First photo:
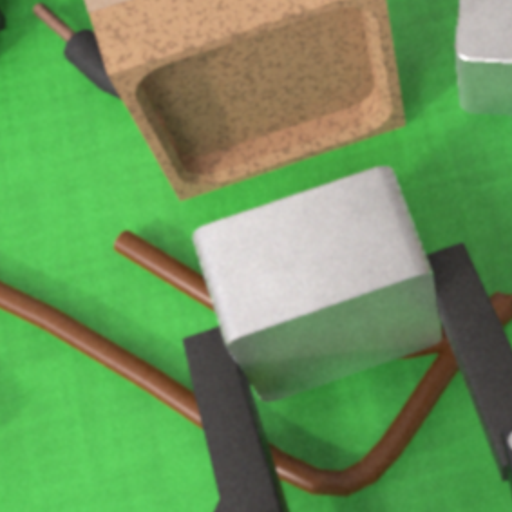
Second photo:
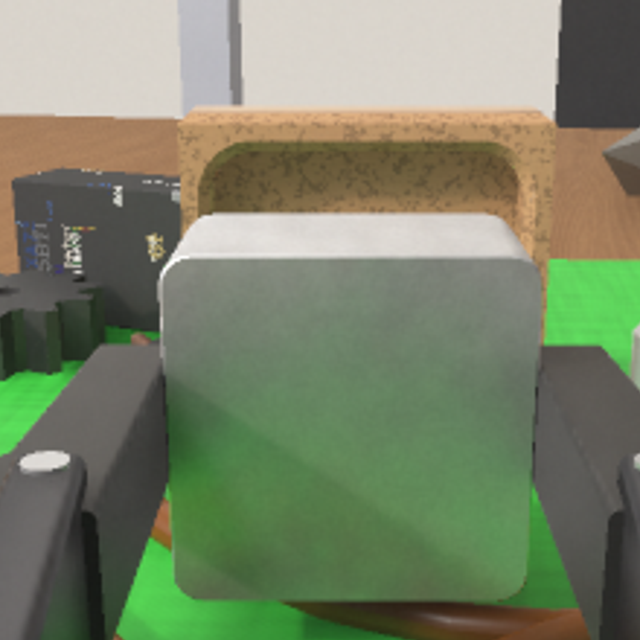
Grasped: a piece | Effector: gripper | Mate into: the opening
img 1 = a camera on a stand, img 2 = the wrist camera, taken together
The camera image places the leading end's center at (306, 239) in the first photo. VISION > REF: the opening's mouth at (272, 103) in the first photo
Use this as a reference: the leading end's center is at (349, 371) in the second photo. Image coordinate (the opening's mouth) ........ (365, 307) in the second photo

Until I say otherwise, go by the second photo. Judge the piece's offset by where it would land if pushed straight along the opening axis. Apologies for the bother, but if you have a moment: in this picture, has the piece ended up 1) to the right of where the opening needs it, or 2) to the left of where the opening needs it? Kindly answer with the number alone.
2
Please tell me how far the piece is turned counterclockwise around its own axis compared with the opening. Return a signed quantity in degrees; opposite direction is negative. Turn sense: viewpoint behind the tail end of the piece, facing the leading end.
0.0
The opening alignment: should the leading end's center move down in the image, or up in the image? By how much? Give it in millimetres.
0.5 mm down
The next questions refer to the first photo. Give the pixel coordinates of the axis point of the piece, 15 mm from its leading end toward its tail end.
(326, 295)
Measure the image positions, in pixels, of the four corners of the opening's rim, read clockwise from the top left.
(135, 79), (365, 5), (387, 122), (193, 187)
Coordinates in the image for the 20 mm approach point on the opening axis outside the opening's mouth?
(297, 172)
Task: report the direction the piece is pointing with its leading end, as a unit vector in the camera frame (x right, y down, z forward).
[-0.34, -0.88, 0.34]
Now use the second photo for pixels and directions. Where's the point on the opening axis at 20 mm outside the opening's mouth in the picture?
(368, 339)
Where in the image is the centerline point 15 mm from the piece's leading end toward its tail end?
(350, 405)
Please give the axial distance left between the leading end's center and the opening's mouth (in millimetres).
37.4
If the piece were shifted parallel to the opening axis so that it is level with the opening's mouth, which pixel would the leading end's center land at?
(348, 304)
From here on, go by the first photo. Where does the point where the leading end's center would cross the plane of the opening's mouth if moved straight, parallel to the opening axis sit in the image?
(260, 106)
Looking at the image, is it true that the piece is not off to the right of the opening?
Yes
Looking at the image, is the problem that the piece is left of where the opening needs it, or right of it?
It's left of it.
